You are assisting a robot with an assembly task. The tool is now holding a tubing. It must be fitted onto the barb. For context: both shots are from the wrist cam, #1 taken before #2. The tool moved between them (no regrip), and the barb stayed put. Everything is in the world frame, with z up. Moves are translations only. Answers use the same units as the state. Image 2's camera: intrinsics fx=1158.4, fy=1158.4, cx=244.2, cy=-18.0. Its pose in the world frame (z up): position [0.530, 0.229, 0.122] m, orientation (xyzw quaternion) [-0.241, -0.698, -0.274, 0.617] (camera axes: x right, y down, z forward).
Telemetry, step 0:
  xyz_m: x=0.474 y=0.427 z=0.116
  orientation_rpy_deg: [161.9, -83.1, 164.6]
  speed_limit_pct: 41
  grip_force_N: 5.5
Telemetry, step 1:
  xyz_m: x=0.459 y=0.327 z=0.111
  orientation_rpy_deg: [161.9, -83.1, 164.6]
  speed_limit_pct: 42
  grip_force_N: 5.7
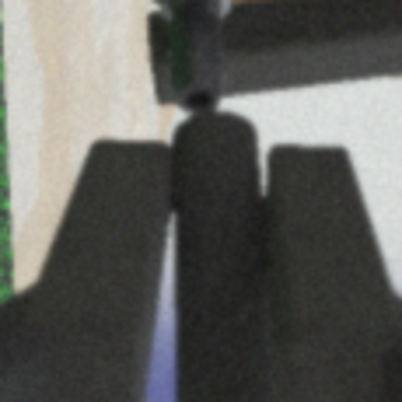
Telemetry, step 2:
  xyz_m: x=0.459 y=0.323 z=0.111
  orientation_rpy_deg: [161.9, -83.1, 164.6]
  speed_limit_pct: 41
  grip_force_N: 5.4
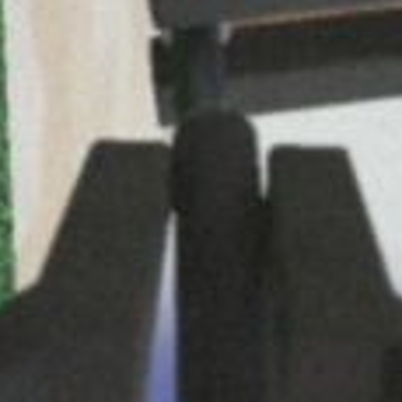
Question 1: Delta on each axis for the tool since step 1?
x=0.000 y=-0.004 z=0.000
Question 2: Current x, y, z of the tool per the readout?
x=0.459 y=0.323 z=0.111
